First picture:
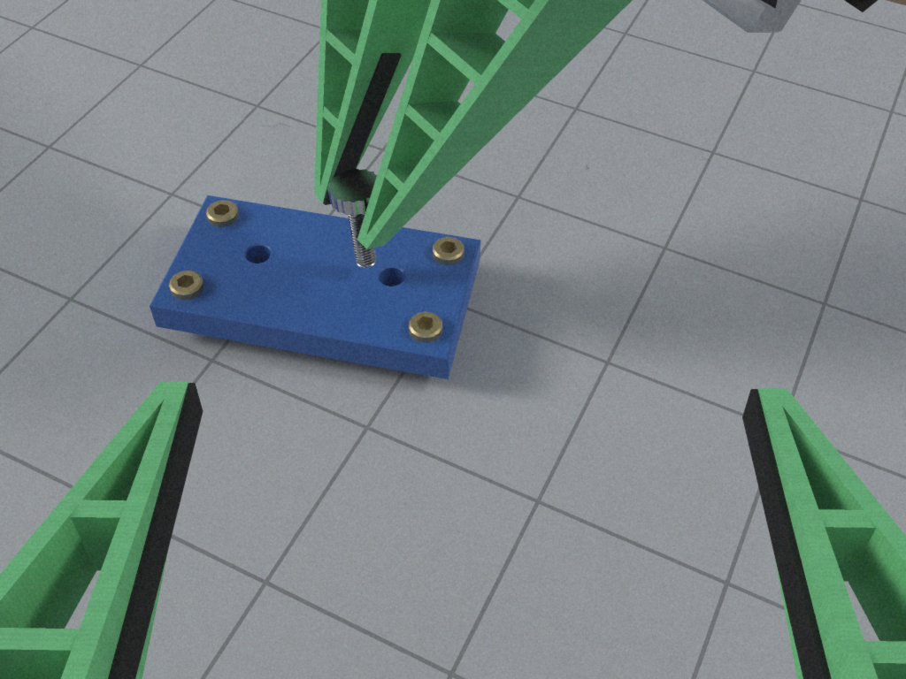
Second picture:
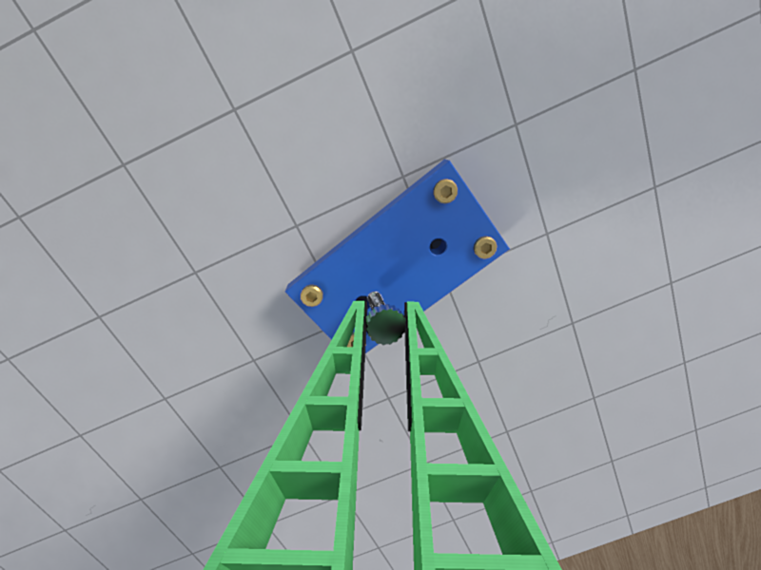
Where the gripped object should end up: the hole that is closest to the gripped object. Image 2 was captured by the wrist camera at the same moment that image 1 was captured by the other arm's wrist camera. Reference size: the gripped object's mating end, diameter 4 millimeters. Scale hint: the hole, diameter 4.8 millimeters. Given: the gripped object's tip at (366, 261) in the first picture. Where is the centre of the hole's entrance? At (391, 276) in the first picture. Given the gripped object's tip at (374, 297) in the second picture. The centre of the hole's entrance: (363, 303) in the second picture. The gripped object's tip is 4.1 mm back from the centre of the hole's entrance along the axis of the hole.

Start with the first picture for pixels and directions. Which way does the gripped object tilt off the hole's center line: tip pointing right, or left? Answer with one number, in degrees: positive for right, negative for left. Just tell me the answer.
3
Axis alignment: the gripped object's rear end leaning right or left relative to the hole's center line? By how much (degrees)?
3° left
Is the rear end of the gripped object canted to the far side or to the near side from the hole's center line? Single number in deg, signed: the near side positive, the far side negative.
-6
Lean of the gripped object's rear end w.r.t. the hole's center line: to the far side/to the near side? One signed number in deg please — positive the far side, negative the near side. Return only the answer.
6
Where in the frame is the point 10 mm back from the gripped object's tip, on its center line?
(360, 220)
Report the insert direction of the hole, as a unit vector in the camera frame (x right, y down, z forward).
[-0.02, 0.62, 0.78]
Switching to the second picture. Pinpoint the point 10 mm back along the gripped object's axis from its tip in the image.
(380, 312)
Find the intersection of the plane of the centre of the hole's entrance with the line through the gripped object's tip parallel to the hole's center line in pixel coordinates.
(373, 292)
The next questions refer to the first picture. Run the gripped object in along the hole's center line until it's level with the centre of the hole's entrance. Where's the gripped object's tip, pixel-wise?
(367, 275)
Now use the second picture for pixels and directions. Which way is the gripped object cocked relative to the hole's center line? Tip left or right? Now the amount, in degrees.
6° left
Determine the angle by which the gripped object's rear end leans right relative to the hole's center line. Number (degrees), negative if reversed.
6
